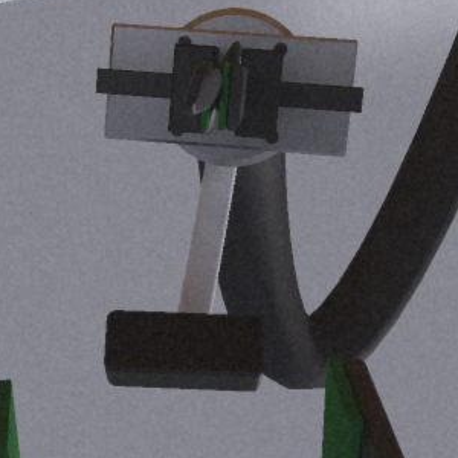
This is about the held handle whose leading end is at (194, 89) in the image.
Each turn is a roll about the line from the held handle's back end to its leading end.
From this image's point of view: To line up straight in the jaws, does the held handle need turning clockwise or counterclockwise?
counterclockwise
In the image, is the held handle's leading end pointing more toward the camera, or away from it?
toward
